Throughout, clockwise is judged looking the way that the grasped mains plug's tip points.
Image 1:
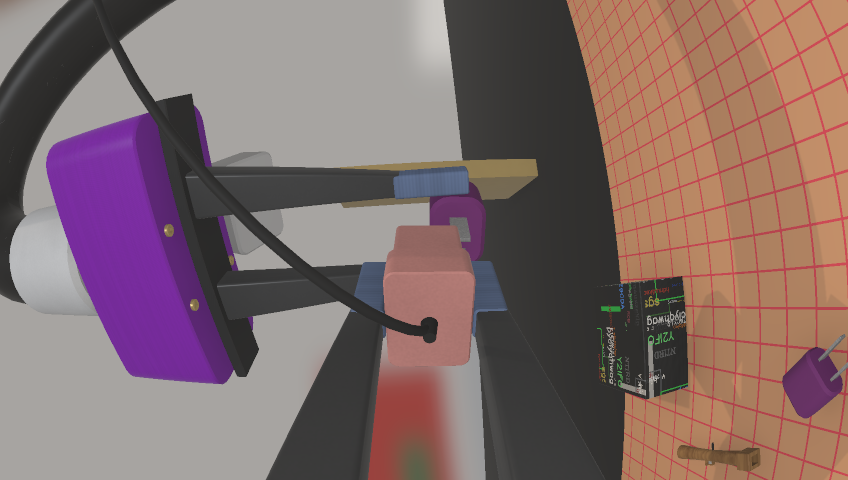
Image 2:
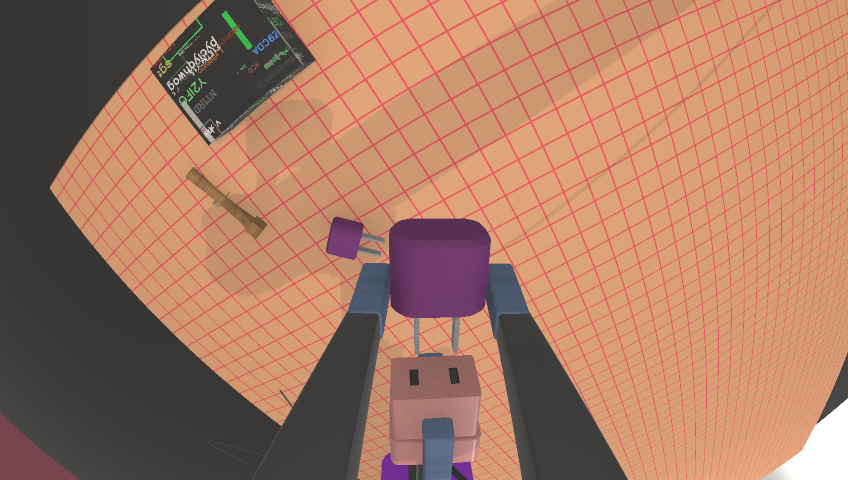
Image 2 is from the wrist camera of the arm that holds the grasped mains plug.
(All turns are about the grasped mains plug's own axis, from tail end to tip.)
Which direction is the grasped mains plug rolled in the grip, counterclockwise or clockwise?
Counterclockwise
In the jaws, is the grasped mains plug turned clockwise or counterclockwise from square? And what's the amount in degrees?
Counterclockwise, 4°
